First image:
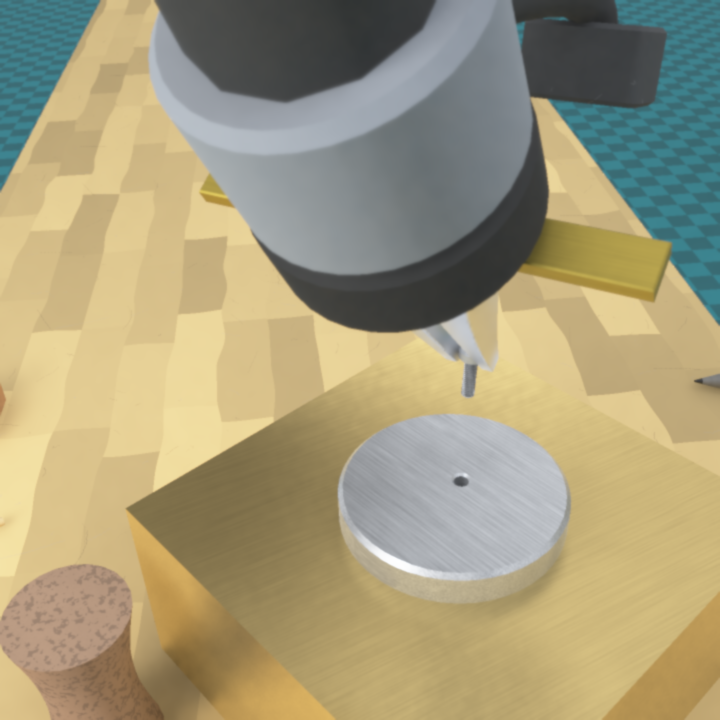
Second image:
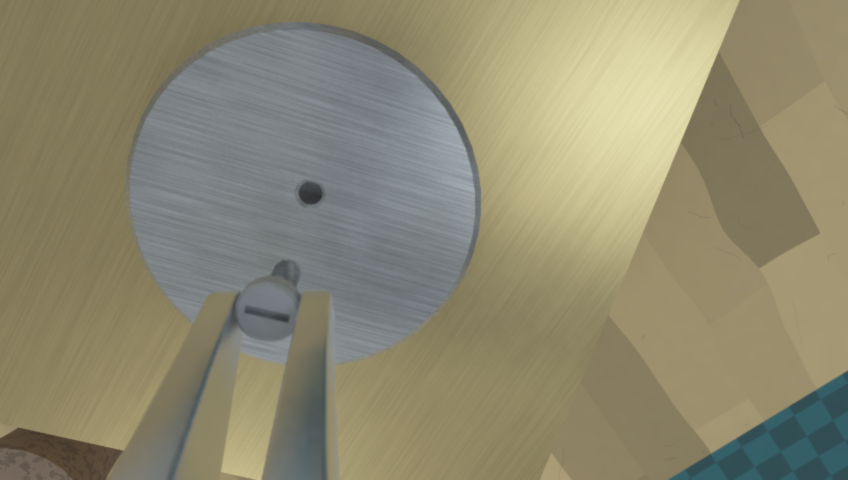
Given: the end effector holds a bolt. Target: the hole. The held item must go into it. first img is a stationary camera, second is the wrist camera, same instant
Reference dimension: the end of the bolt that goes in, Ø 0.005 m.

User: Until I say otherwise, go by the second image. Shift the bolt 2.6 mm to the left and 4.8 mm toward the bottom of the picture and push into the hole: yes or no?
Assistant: No. That move goes the wrong way. Shift the bolt 2.6 mm to the left and 4.8 mm toward the top of the picture. Then slide it straight in.
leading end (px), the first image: (467, 394)
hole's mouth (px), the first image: (461, 479)
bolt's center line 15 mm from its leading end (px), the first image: (471, 361)
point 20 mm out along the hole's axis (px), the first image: (463, 442)
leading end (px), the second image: (287, 272)
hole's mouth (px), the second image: (309, 193)
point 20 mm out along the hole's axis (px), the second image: (297, 210)
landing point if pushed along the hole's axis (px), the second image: (320, 211)
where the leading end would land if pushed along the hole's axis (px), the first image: (462, 489)
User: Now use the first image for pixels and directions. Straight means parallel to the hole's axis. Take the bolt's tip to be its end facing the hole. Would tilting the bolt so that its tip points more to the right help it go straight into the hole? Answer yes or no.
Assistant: yes
